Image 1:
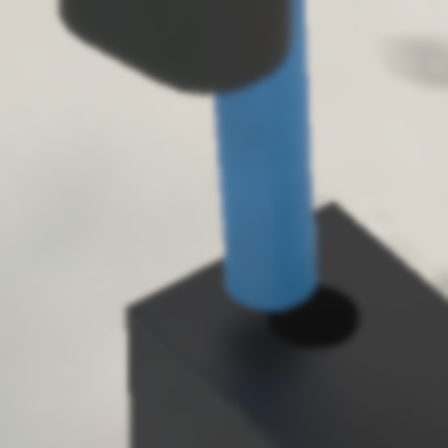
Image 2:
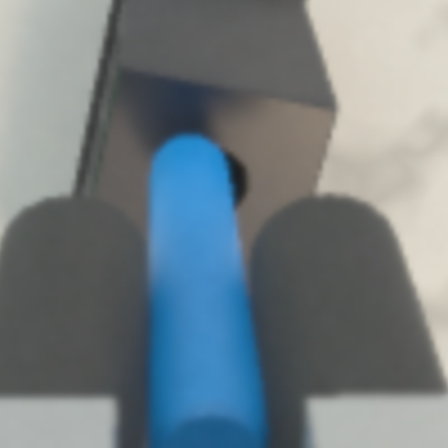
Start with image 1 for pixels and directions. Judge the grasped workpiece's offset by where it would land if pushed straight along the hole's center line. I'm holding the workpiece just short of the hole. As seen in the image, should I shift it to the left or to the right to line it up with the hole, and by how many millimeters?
To the right, 3.6 mm
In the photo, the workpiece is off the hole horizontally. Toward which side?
The left side
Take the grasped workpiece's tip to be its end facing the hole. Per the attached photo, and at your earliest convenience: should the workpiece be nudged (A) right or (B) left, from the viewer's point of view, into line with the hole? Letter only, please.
A
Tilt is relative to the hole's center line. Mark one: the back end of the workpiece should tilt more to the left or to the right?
right
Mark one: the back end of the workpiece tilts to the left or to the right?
left
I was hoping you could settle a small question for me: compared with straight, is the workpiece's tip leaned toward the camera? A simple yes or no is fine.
Yes
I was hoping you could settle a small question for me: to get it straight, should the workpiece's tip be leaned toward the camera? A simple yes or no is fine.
No
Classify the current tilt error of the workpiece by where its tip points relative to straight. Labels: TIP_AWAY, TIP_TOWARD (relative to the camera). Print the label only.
TIP_TOWARD
